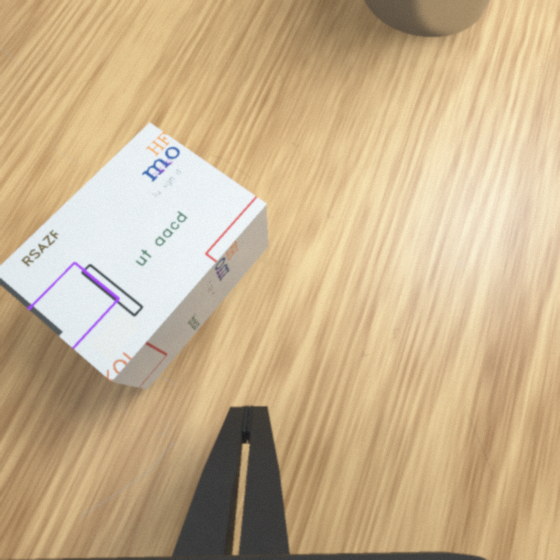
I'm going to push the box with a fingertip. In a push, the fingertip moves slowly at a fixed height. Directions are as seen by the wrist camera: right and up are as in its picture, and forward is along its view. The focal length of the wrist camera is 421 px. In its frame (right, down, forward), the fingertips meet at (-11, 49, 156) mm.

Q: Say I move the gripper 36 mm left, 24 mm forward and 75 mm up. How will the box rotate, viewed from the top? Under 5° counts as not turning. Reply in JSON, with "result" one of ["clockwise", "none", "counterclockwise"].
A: {"result": "counterclockwise"}
